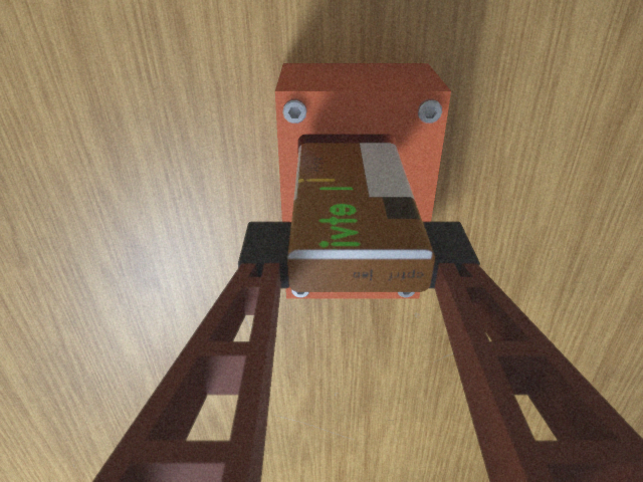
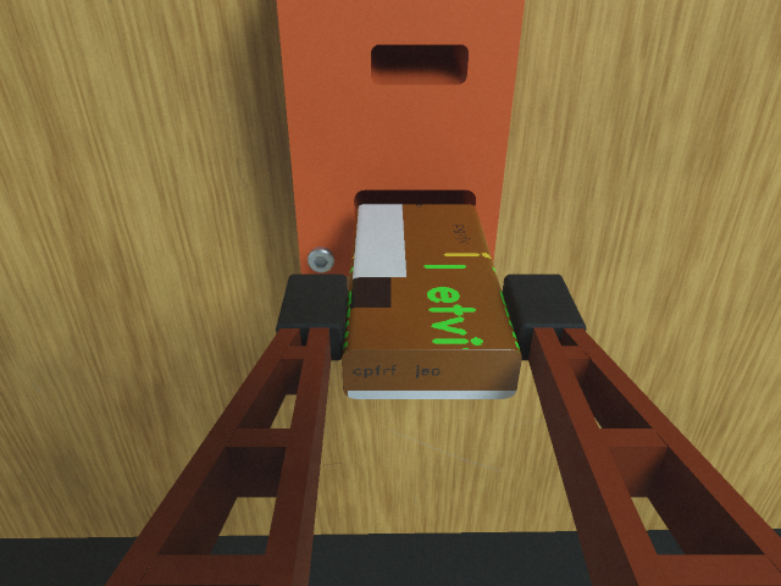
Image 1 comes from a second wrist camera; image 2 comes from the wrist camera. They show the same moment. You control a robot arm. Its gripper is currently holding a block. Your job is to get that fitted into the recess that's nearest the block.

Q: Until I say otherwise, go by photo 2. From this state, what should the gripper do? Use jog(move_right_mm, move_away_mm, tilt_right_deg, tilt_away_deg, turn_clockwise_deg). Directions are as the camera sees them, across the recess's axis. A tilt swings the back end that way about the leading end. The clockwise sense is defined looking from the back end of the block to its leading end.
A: jog(0.1, -0.2, 0, 0, 0)
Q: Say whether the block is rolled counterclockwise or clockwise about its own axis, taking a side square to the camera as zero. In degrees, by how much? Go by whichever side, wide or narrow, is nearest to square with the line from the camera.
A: clockwise, 7°
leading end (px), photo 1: [347, 160]
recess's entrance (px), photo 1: [346, 152]
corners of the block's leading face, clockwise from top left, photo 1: [298, 143], [397, 143], [394, 176], [299, 176]
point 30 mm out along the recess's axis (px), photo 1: [351, 199]
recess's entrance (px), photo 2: [414, 212]
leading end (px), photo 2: [415, 224]
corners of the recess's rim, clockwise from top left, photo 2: [353, 190], [477, 190], [472, 233], [355, 233]
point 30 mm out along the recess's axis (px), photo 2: [421, 276]
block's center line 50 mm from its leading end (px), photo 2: [429, 360]
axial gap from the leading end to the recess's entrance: 6.4 mm
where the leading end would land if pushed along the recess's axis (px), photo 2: [414, 213]
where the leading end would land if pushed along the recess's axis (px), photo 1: [346, 151]
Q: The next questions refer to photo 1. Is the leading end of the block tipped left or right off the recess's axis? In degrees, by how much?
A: 0°
